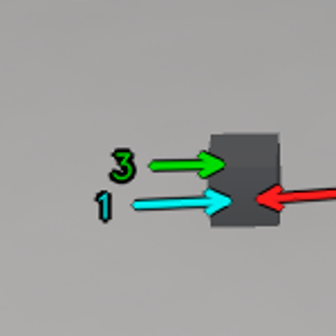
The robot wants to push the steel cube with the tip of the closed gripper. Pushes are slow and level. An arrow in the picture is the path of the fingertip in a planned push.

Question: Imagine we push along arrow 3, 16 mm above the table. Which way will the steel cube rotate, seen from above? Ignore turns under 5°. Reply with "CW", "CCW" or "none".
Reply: CW
